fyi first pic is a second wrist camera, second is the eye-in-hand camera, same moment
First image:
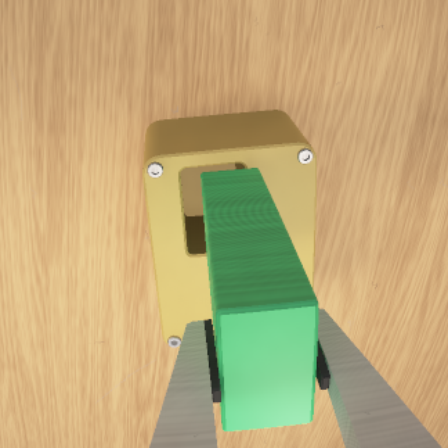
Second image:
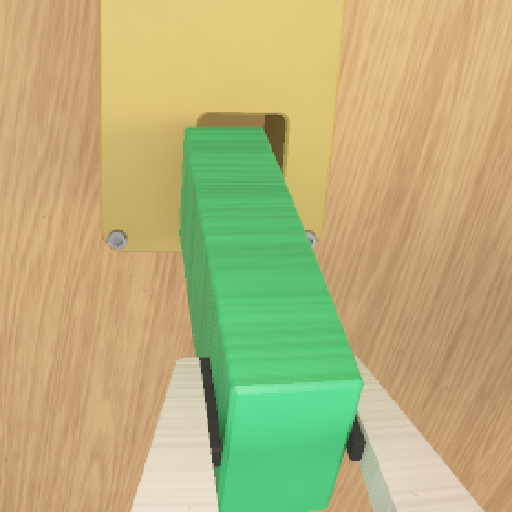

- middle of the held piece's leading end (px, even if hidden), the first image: [232, 213]
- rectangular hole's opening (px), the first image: [215, 211]
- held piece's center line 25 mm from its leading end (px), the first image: [238, 237]
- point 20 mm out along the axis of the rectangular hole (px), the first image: [220, 234]
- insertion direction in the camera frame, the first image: [0.00, -0.37, 0.93]
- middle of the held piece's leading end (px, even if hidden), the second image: [220, 182]
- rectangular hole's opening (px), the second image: [240, 177]
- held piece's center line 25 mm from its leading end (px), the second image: [231, 226]
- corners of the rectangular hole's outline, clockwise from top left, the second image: [200, 114], [287, 115], [277, 236], [195, 236]
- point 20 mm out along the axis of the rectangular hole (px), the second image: [249, 205]
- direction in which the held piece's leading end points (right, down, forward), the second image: [-0.02, -0.46, 0.89]
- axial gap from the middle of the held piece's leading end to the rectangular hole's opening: 3.5 mm
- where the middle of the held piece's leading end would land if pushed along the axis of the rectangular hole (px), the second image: [219, 178]
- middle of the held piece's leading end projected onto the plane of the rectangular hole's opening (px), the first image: [231, 209]
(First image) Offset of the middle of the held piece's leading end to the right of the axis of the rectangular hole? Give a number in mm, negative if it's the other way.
6.6
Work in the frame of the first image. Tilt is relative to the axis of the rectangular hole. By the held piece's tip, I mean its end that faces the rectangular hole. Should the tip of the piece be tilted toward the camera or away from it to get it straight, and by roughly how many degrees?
Toward the camera, 6°
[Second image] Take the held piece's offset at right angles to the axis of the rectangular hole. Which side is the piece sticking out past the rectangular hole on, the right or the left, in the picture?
left
